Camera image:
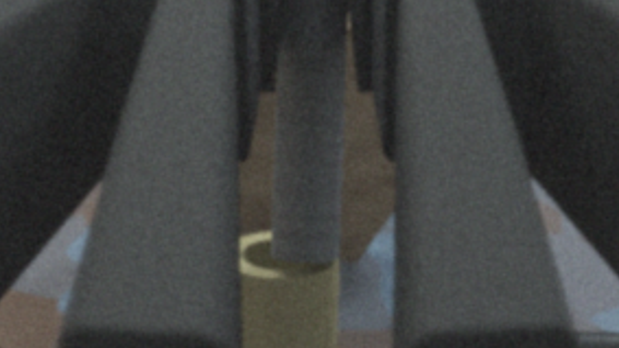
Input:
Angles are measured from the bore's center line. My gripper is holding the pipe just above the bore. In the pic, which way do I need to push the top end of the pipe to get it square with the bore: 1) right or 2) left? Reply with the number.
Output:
2

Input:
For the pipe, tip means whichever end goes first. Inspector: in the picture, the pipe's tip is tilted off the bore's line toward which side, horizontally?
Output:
Left

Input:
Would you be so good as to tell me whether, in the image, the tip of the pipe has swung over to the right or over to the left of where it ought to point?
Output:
It has swung 1.7° over to the left.

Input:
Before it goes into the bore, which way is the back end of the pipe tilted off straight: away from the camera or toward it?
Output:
The back end is tilted 12.6° away from the camera.

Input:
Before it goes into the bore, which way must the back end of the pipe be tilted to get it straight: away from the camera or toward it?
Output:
The back end must be tilted 12.6° toward the camera.

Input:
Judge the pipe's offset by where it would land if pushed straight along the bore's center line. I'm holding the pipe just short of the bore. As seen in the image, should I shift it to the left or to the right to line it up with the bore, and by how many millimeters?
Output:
To the left, 4.0 mm

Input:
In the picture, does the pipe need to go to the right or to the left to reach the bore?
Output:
It needs to go to the left.

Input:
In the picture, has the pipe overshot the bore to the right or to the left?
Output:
It has overshot to the right.

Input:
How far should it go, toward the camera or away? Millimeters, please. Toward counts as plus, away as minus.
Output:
-3.9 mm

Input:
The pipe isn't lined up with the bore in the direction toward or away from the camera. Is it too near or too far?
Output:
Too near

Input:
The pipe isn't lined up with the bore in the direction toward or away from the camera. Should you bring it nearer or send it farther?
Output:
Farther
